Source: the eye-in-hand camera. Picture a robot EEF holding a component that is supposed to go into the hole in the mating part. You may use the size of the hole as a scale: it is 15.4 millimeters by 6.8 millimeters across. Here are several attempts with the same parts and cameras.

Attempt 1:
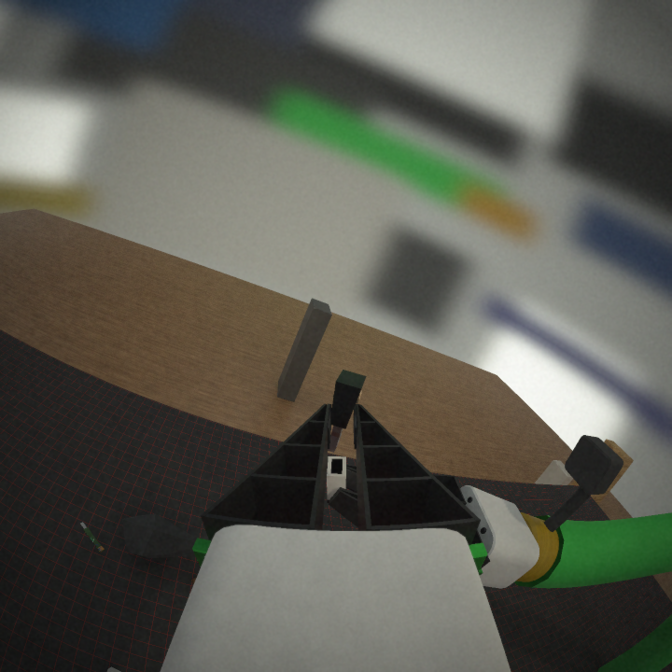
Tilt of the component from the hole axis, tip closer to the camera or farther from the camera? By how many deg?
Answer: 0 degrees
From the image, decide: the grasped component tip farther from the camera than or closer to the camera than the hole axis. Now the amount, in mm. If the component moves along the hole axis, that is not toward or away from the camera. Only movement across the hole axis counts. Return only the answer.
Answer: farther, 5 mm
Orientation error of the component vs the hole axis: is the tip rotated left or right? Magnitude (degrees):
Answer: left, 13 degrees
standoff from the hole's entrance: 11 mm

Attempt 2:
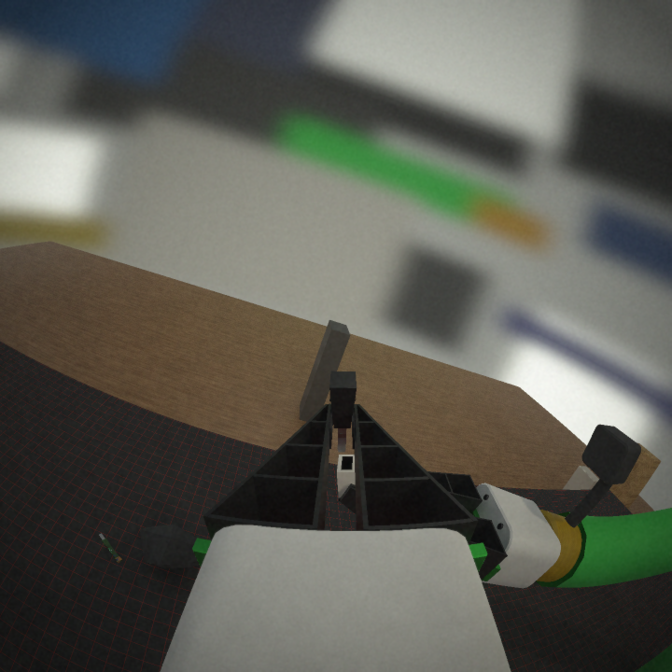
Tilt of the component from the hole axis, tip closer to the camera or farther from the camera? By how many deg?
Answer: farther, 8 degrees
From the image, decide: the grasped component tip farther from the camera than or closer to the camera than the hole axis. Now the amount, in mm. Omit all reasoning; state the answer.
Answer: farther, 3 mm
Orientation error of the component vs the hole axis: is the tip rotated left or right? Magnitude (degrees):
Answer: left, 4 degrees
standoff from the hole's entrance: 10 mm

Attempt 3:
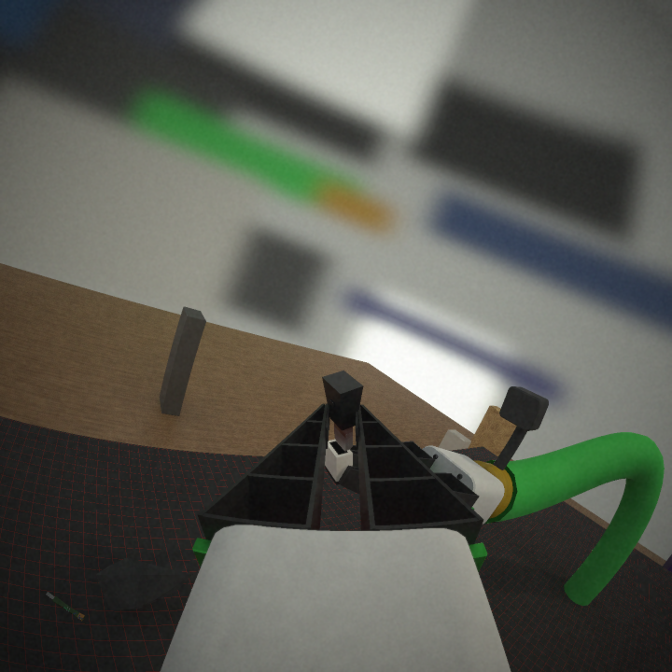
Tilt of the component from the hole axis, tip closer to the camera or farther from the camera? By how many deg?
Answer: farther, 8 degrees
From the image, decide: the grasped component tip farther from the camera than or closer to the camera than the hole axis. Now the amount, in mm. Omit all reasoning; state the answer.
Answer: closer, 8 mm
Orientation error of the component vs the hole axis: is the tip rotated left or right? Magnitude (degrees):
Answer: right, 2 degrees
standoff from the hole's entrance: 7 mm
